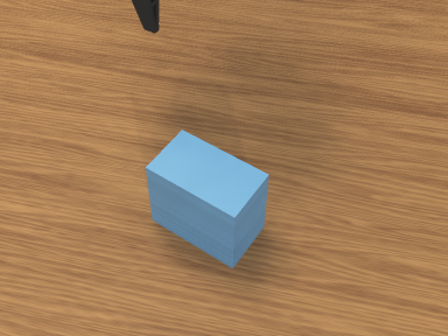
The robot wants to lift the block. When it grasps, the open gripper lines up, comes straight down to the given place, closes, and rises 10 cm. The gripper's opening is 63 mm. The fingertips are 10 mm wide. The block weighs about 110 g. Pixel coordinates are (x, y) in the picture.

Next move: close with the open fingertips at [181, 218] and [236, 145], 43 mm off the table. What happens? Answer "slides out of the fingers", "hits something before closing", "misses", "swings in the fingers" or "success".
success
